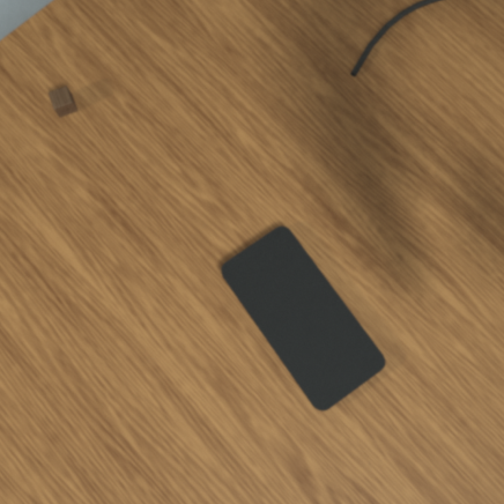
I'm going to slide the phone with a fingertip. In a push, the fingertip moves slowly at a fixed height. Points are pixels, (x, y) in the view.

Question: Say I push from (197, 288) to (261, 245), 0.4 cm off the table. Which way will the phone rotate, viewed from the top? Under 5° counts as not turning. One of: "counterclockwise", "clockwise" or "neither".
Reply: clockwise
